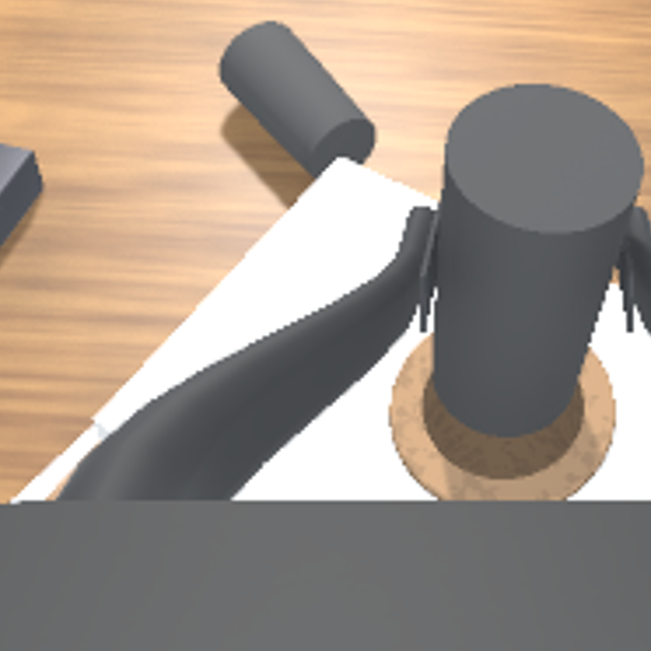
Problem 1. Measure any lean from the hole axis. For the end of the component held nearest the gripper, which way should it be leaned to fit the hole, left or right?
left

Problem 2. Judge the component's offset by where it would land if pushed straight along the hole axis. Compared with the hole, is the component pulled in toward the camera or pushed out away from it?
Pushed out

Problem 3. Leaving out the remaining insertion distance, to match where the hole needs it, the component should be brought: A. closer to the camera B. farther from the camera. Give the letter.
A
